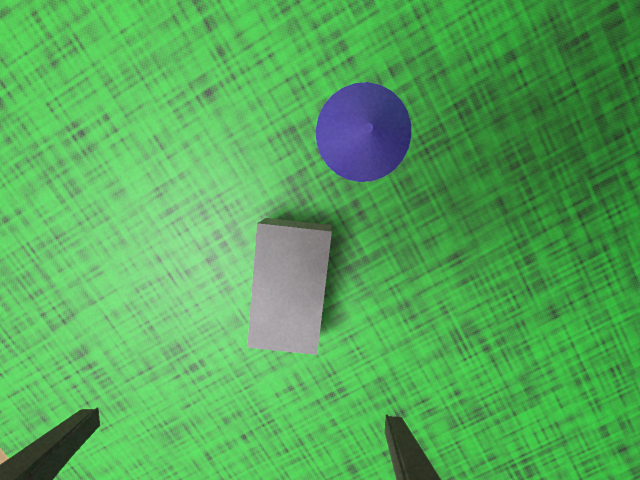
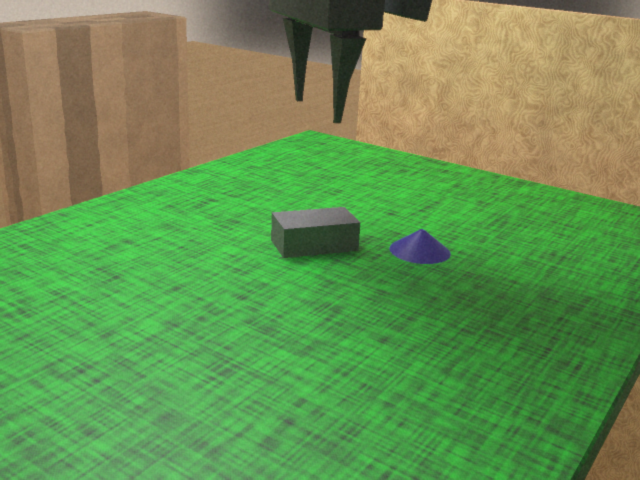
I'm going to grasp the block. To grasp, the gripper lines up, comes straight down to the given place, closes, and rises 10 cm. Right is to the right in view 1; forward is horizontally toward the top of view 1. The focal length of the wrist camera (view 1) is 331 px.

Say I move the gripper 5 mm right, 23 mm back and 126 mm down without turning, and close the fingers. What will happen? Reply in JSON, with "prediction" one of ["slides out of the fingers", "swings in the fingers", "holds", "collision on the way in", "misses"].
{"prediction": "holds"}

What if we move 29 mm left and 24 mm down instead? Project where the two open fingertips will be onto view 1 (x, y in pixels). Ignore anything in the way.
[64, 367] and [290, 373]

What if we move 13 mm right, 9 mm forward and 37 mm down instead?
[193, 329] and [402, 334]
